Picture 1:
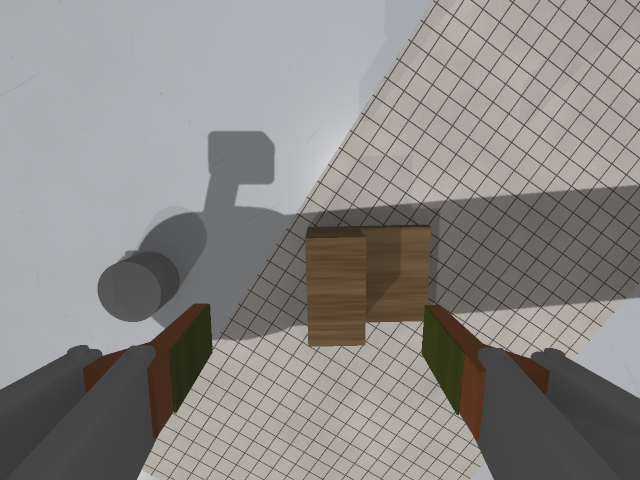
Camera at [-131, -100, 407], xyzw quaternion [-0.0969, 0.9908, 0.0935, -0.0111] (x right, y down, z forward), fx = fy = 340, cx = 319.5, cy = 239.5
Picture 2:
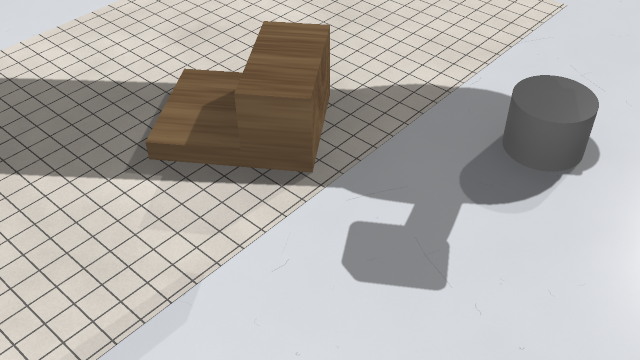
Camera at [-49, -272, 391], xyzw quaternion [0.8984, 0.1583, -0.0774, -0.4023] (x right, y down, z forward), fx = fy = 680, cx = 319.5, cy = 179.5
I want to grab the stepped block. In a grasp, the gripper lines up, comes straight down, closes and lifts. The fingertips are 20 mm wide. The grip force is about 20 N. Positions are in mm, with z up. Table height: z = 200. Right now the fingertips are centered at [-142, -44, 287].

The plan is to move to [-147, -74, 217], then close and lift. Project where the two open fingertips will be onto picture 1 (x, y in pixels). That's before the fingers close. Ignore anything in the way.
[267, 226] and [409, 227]

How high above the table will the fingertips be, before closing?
17 mm

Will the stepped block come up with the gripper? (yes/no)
yes

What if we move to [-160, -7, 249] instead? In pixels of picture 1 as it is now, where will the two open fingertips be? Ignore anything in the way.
[260, 367] and [417, 368]

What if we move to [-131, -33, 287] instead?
[181, 350] and [390, 351]

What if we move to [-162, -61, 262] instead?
[281, 275] and [461, 276]
